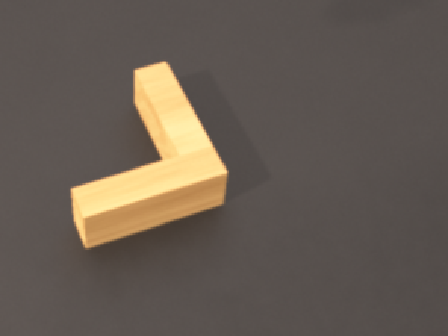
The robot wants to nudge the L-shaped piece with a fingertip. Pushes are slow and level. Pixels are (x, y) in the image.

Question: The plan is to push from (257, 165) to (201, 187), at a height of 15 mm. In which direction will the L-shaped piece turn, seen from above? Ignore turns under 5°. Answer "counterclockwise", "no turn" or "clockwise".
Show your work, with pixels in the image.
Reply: In the image, it goes mostly left.
The center of mass is at (159, 162).
The push's line passes below the center of mass.
Pushing left, below the center of mass, turns it clockwise.
Answer: clockwise
